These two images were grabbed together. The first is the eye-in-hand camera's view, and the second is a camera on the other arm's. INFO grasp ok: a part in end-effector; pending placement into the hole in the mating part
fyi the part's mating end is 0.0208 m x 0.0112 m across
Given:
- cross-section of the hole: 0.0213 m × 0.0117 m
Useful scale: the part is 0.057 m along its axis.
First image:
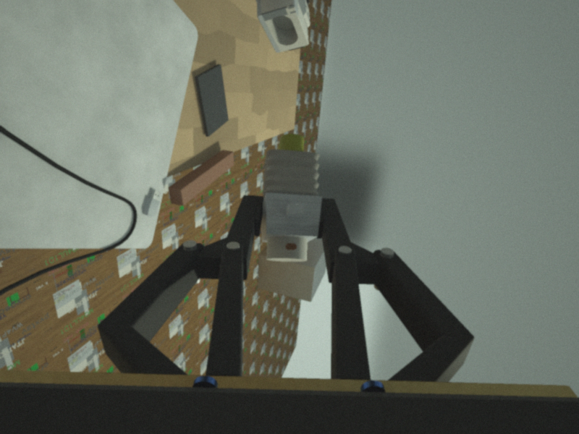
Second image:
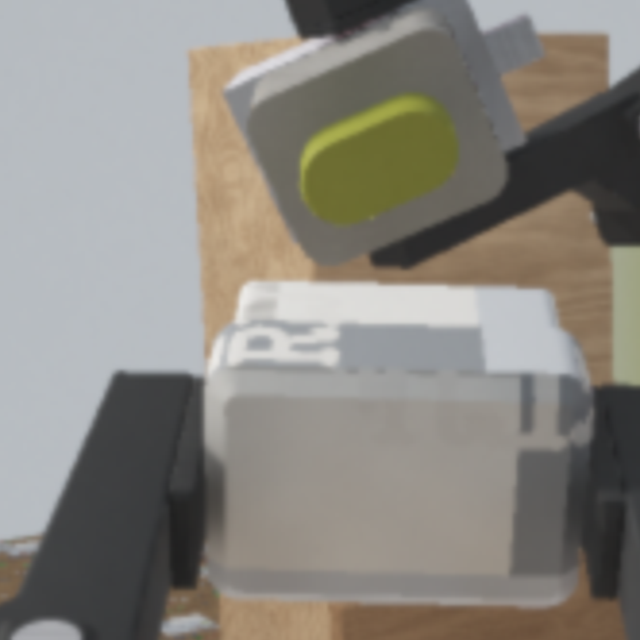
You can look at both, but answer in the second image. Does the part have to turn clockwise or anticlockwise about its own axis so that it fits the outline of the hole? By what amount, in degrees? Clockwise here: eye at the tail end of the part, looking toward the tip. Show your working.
Across its tip, its midline runs from (308, 199) to (451, 137)
Matched to the hole, that would run from (301, 166) to (457, 170)
So it's rolled about 25° clockwise
=> anticlockwise, 25°
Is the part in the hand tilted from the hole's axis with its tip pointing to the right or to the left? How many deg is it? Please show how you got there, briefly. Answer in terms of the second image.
Tip at (379, 168)
50 mm back along its center line: (373, 90)
If it were straight, that would be at (380, 59)
The difference has a component of 7.5 px to the left
At about 6.7 px/mm, that's 7.5 / 6.7 = 1.1 mm
Its tail end leans asin(1.1 / 50) = 1° that way, so its tip points to the right
=> right, 1°
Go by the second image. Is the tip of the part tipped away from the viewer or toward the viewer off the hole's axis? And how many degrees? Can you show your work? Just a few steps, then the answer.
Tip at (379, 168)
50 mm back along its center line: (373, 90)
If it were straight, that would be at (380, 59)
The difference has a component of 30.4 px away from the viewer
At about 6.57 px/mm, that's 30.4 / 6.57 = 4.6 mm
Its tail end leans asin(4.6 / 50) = 5° that way, so its tip points toward the viewer
=> toward, 5°
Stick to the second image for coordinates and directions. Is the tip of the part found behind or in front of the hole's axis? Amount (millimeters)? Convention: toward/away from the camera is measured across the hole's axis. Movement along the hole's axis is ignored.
behind, 0.1 mm
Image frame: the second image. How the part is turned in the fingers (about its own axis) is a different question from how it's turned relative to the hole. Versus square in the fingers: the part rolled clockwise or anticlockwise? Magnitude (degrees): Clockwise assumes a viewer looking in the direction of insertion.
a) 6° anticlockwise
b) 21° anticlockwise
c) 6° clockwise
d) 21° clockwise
c
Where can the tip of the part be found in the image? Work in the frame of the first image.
(290, 141)
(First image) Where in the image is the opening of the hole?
(284, 31)
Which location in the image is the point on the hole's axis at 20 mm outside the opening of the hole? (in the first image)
(286, 64)
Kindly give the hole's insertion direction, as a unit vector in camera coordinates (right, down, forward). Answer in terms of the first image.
[-0.05, -0.97, 0.22]
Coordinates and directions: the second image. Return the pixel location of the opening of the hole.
(395, 378)
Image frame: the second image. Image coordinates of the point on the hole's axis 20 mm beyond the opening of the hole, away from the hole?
(394, 297)
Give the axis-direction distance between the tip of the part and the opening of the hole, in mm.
61.7 mm
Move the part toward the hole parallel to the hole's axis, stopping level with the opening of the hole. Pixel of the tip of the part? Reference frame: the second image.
(376, 379)
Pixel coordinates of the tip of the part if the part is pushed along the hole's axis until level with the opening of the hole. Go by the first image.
(285, 33)
